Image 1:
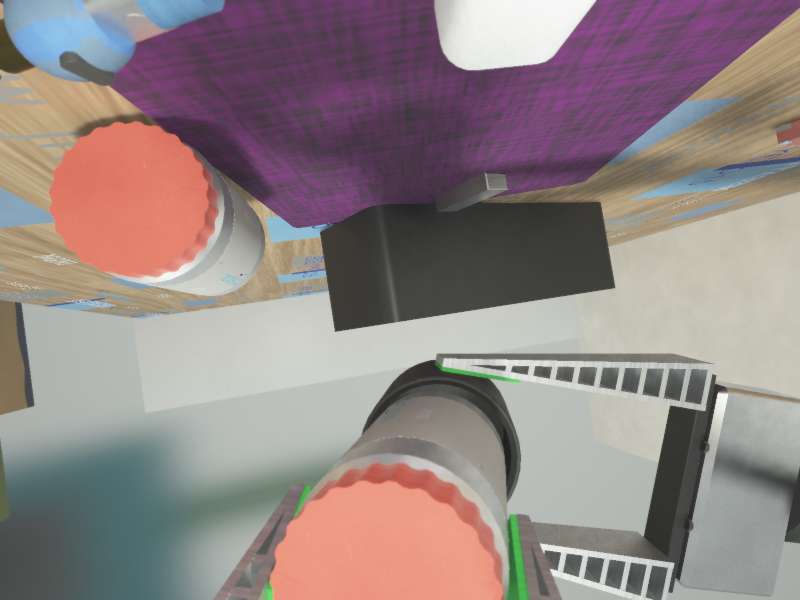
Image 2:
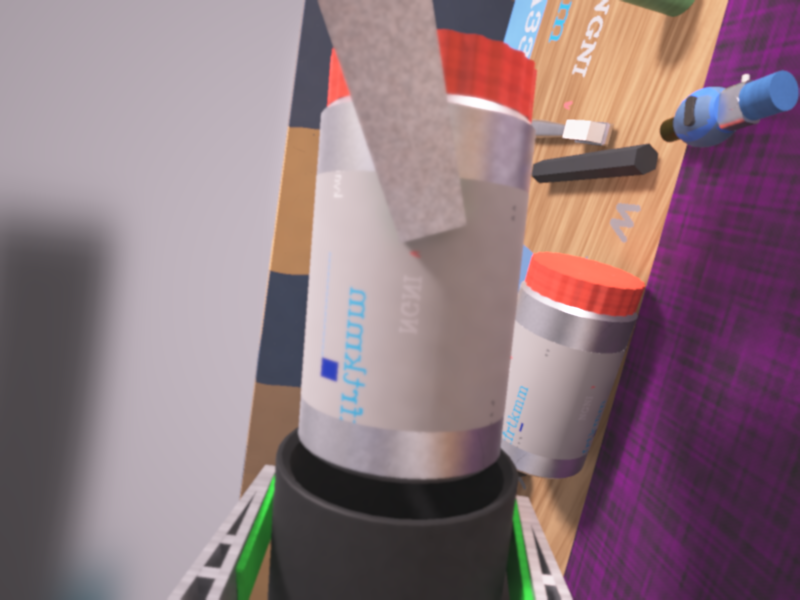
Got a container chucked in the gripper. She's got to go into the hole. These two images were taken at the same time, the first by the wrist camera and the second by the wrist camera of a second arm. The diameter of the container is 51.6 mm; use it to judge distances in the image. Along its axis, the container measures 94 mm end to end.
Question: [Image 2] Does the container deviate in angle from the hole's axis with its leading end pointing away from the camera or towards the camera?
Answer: towards

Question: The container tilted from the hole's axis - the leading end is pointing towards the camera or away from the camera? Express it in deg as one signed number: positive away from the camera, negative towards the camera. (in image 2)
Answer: -3.7

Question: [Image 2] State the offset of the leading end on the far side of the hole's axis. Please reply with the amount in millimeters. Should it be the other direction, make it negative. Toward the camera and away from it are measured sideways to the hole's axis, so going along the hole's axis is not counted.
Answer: 1.3

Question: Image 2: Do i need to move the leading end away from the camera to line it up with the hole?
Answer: no
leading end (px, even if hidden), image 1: [434, 458]
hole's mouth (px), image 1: [438, 456]
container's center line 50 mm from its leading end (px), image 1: [414, 512]
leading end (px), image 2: [399, 442]
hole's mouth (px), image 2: [397, 454]
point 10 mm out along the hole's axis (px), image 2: [401, 418]
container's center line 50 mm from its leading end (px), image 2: [416, 249]
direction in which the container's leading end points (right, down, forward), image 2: [-0.09, 0.99, 0.10]
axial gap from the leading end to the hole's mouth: 2.8 mm
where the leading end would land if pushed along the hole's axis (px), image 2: [398, 452]
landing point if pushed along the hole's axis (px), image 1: [435, 456]
